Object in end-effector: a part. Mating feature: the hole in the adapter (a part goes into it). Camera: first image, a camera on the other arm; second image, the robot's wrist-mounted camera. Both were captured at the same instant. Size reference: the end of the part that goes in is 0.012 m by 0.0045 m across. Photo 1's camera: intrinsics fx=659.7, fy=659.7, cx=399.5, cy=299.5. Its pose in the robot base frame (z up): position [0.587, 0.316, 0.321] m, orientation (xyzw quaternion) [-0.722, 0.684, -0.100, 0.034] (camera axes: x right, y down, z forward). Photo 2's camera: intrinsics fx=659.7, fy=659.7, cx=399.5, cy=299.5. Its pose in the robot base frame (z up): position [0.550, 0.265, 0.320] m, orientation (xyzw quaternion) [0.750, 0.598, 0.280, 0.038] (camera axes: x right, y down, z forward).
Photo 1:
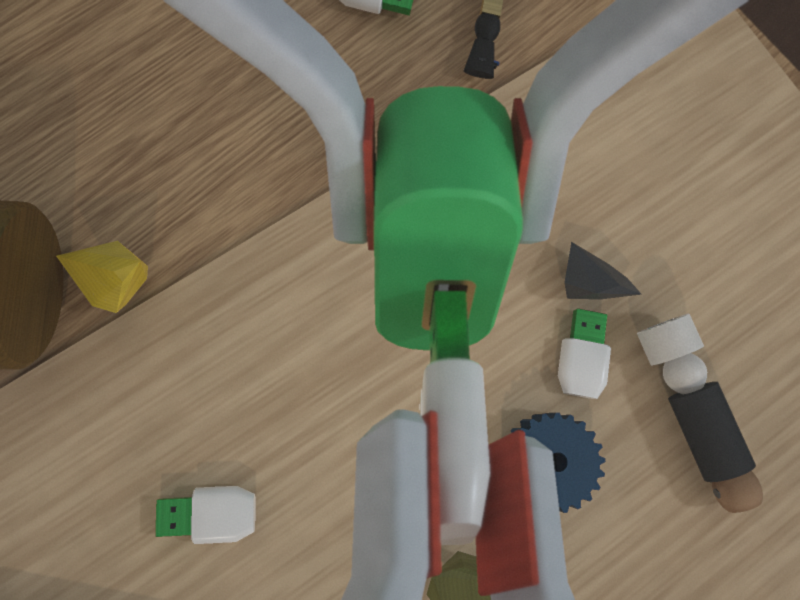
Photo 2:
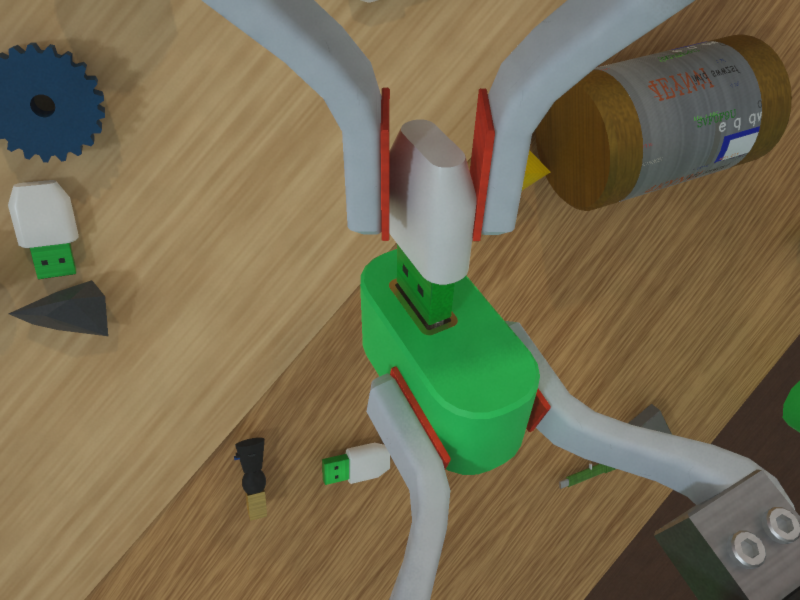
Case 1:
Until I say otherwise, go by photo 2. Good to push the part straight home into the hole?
Yes. It's lined up and straight, so slide it straight in.
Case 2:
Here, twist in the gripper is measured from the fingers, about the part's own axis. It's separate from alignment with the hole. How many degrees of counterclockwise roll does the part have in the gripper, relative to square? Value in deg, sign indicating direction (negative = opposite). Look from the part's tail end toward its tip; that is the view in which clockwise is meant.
27
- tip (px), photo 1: (446, 311)
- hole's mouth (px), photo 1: (447, 306)
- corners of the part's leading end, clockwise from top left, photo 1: (434, 289), (466, 290), (457, 331), (429, 330)
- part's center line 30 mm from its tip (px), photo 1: (454, 517)
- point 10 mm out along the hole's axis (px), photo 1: (449, 367)
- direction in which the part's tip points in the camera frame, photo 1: [0.01, -0.85, 0.52]
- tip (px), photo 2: (423, 299)
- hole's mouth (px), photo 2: (422, 302)
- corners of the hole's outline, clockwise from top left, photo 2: (394, 284), (417, 275), (452, 321), (427, 331)
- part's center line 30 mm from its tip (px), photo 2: (431, 155)
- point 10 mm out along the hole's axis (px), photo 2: (424, 261)
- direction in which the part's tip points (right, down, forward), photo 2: [-0.01, 0.68, 0.73]
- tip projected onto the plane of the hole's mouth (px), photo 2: (423, 302)
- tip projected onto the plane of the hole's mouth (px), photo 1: (446, 306)
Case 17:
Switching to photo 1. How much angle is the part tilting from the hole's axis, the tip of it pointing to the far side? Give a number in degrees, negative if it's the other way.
0
